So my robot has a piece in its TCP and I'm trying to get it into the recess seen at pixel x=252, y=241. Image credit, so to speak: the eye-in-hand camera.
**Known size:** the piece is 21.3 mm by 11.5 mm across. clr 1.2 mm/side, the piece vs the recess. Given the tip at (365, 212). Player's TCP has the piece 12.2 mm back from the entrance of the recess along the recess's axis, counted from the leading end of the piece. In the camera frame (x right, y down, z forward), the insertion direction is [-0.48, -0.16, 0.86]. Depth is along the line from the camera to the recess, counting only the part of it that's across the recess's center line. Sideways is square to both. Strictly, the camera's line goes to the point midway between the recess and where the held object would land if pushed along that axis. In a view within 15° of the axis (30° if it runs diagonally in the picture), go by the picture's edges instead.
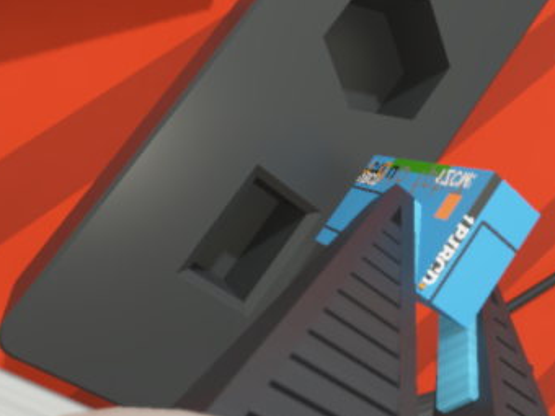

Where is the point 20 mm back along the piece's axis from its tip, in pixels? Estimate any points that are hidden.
(410, 227)

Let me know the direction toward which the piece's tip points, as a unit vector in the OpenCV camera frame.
[-0.48, -0.16, 0.86]

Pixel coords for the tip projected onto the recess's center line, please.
(268, 252)

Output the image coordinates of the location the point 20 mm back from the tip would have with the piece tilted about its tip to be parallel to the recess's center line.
(410, 227)

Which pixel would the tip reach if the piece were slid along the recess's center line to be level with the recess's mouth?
(343, 205)

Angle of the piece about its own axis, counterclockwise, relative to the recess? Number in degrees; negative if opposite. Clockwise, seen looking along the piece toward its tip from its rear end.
0.0

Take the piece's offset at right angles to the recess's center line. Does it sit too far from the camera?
Yes.

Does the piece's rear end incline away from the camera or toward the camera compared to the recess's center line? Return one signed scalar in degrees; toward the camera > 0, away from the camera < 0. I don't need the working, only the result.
0.0
